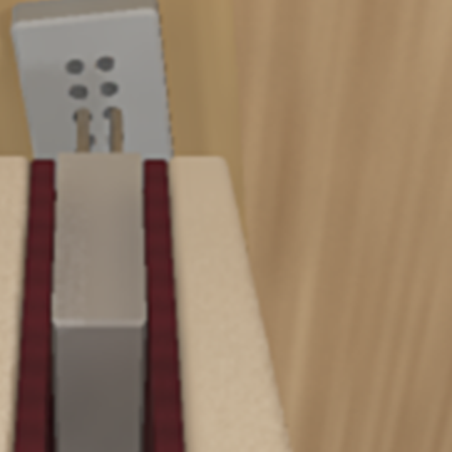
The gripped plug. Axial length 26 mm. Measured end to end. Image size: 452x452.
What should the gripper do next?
Turn the gripped plug 7° anticlockwise, as seen from its tail end. Then slide it straight in.
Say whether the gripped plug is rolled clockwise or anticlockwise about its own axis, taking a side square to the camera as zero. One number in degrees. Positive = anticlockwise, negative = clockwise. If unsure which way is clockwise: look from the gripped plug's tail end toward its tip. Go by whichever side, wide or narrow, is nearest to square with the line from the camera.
0
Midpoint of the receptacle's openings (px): [99, 128]
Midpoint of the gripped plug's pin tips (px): [99, 176]
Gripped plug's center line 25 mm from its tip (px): [99, 400]
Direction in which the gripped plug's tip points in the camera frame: [0.00, -0.65, 0.76]
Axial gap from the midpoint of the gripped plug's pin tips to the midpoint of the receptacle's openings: 7.0 mm
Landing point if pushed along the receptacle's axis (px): [98, 126]
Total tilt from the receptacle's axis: 1°
